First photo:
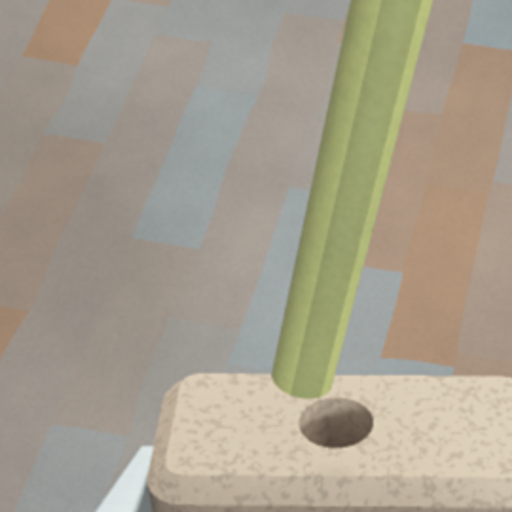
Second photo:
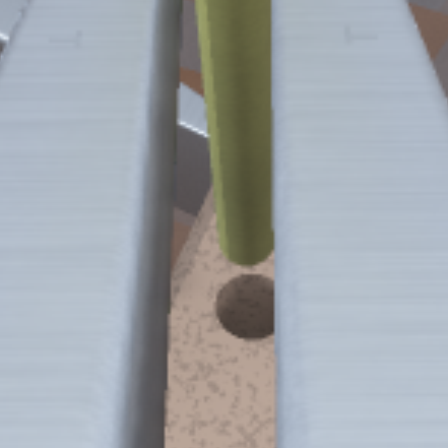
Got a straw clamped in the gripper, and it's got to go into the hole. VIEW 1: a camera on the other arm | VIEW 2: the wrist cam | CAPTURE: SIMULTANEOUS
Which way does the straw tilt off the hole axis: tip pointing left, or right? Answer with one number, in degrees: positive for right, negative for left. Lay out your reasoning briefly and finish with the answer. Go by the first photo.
Tip at [301, 378]
30 mm back along its center line: [363, 121]
If it were straight, that would be at [286, 118]
The difference has a component of 76.3 px right
At about 11.28 px/mm, that's 76.3 / 11.28 = 6.8 mm
Its back end leans asin(6.8 / 30) = 13° that way, so its tip points left
Final answer: -13

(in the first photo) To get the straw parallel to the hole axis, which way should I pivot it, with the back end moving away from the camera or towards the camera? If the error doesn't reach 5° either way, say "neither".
neither

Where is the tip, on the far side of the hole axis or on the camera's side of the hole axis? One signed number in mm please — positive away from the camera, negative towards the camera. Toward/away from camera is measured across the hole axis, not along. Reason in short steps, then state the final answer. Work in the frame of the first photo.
The first photo: tip at [301, 378], hole at [336, 422]
The second photo: tip at [247, 237], hole at [252, 306]
Let g be the gap along the axis, d the offset away from the first photo's camera, and s the offset to the right in the first photo
s ≈ -3.6 mm
In the first photo it looks 4.8 mm out along the axis: 0.74 g + 0.68 d + 0.01 s = 4.8
In the second photo it looks -0.9 mm across the axis (right is positive): 0.97 d - 0.24 s = -0.9
Solving: g = 8.2 mm, d = -1.8 mm
Final answer: -1.8
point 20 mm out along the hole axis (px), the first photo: [331, 276]
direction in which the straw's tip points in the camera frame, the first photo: [-0.24, 0.70, 0.67]
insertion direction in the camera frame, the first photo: [-0.02, 0.69, 0.72]
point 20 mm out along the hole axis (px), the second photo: [256, 210]
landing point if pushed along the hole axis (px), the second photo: [245, 276]
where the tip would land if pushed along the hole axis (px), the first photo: [305, 434]
